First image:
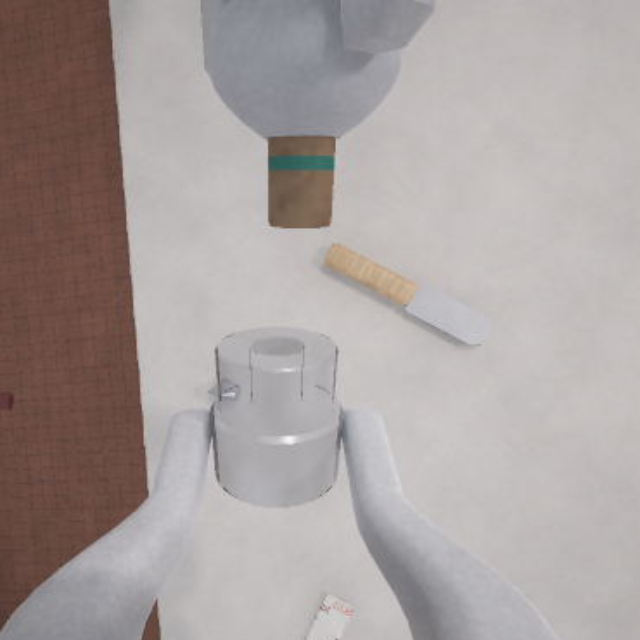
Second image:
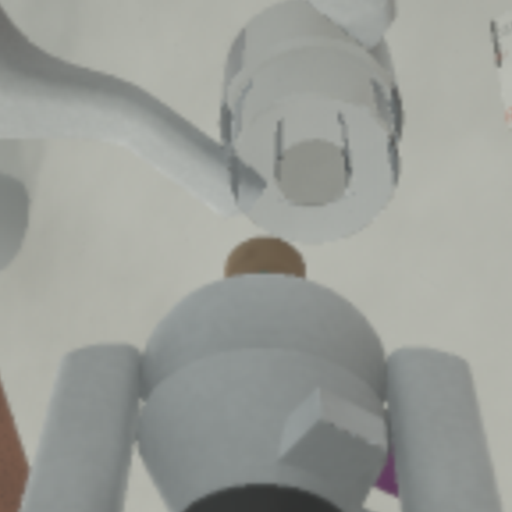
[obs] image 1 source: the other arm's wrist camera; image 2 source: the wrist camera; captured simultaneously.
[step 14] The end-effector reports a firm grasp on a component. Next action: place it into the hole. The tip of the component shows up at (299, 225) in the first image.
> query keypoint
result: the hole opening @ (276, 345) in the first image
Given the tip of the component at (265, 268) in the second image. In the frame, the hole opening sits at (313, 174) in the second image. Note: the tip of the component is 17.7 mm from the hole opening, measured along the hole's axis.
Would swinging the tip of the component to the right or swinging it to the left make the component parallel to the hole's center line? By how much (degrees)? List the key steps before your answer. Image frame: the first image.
Tip at (299, 225)
20 mm back along its center line: (304, 18)
If it were straight, that would be at (304, 18)
The difference has a component of 0.4 px to the left
At about 9.53 px/mm, that's 0.4 / 9.53 = 0.0 mm
Its tail end leans asin(0.0 / 20) = 0° that way
=> 0°
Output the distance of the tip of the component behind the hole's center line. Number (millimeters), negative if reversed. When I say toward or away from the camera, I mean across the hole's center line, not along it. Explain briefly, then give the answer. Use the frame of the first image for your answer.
The first image: tip at (299, 225), hole at (276, 345)
The second image: tip at (265, 268), hole at (313, 174)
Let g be the gap along the axis, d the offset away from the first image's camera, and s the offset to the right in the first image
s ≈ 3.0 mm
In the first image it looks 15.1 mm out along the axis: 0.94 g + 0.34 d - 0.01 s = 15.1
In the second image it looks -5.3 mm across the axis (right is positive): 0.77 d - 0.64 s = -5.3
Solving: g = 17.7 mm, d = -4.4 mm
=> -4.4
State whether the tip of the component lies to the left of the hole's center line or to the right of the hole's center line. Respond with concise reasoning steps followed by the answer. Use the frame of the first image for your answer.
Tip at (299, 225), hole at (276, 345)
Gap along the axis ≈ 17.7 mm
Pushed straight in, it lands at (296, 355)
Its miss has a component of 20.0 px to the right
Scale that way ≈ 6.59 px/mm
Offset = 20.0 / 6.59 = 3.0 mm
=> Right
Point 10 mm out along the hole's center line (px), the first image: (276, 279)
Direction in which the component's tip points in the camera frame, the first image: [0.00, 0.87, 0.49]
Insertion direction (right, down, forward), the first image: [0.00, 0.87, 0.49]
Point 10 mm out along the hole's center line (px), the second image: (316, 224)
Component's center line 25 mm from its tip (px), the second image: (263, 460)
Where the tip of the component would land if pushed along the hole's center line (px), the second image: (266, 174)
